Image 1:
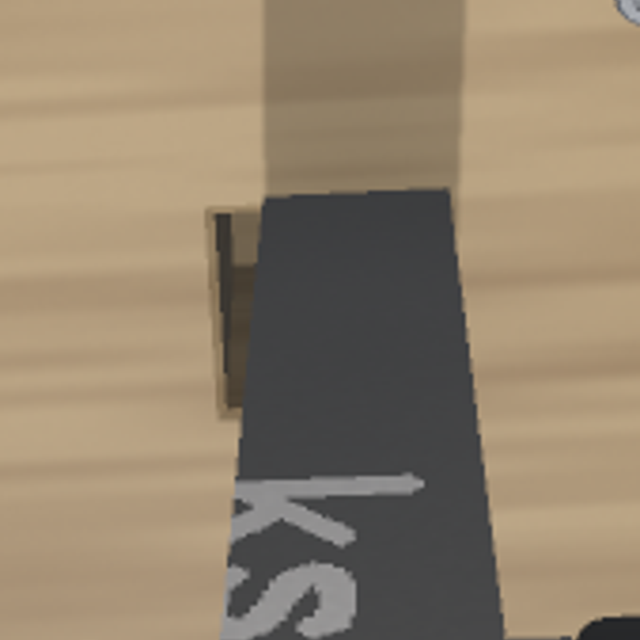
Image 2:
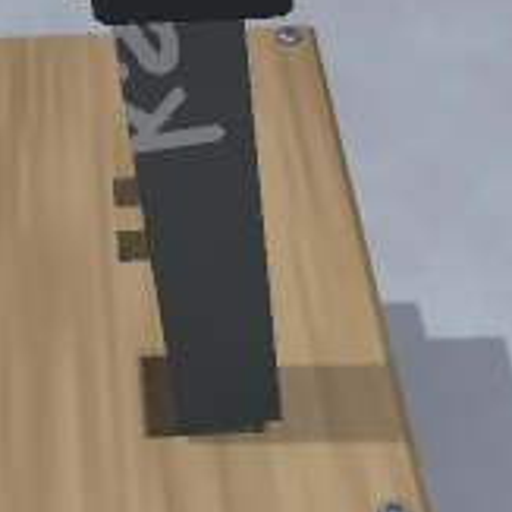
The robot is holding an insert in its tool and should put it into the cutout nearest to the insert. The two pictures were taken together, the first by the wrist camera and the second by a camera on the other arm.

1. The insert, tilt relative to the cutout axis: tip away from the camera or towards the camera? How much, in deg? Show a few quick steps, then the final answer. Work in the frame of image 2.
If it were straight, the insert would be seen about 45° from end-on
It's seen about 46° from end-on
Its rear end leans 46 - 45 = 1° away from the camera, so its tip points towards the camera
Answer: Towards, 1 degree
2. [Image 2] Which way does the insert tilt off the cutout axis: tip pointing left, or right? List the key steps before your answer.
Tip at x=225, y=391
50 mm back along its center line: x=182, y=64
If it were straight, that would be at x=237, y=69
The difference has a component of 55.5 px left
At about 9.07 px/mm, that's 55.5 / 9.07 = 6.1 mm
Its rear end leans asin(6.1 / 50) = 7° that way, so its tip points right
Answer: Right
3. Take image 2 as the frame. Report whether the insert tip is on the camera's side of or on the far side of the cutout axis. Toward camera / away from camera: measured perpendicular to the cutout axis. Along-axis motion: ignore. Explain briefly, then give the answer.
Image 2: tip at x=225, y=391, cutout at x=201, y=389
Image 1: tip at x=360, y=278, cutout at x=322, y=310
Let g be the gap along the axis, d the offset away from image 2's camera, and s the offset to the right in image 2
s ≈ 3.4 mm
In image 2 it looks -0.2 mm out along the axis: 0.7 g + 0.71 d - 0.01 s = -0.2
In image 1 it looks 3.0 mm across the axis (right is positive): -0.99 d + 0.15 s = 3.0
Solving: g = 2.3 mm, d = -2.5 mm
Answer: Camera's side
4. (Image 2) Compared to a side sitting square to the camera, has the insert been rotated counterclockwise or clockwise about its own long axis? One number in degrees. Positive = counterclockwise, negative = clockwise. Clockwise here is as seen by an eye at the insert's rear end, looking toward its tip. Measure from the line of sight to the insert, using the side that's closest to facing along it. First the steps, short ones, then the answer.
Across its tip, its midline runs from x=175, y=399 to x=275, y=384
Square to the camera, that would run from x=175, y=398 to x=275, y=385
So it's rolled about 1° counterclockwise
Answer: 1
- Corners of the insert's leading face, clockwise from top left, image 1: x=262, y=196, x=449, y=187, x=454, y=357, x=274, y=365
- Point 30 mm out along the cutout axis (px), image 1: x=334, y=448
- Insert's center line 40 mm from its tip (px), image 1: x=364, y=547
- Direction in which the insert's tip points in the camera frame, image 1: [0.04, -0.41, 0.91]
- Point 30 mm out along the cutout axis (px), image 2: x=204, y=216
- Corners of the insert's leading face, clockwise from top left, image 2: x=171, y=365, x=269, y=350, x=282, y=420, x=179, y=434
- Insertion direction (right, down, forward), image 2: [-0.01, 0.64, 0.77]
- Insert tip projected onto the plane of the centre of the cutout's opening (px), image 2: x=225, y=403
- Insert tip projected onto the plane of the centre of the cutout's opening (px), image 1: x=358, y=269
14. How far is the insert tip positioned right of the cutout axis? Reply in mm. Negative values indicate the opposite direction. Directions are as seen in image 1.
3.1
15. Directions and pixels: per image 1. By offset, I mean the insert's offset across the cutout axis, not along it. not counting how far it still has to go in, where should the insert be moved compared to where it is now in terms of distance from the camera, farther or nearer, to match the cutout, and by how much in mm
farther, 2.8 mm
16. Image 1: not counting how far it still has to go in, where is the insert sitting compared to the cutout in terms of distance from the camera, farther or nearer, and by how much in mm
nearer, 2.8 mm
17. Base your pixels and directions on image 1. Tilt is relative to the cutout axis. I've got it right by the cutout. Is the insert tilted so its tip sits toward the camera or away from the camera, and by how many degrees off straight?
Tip toward the camera, 7°
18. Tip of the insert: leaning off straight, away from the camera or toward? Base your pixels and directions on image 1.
Toward
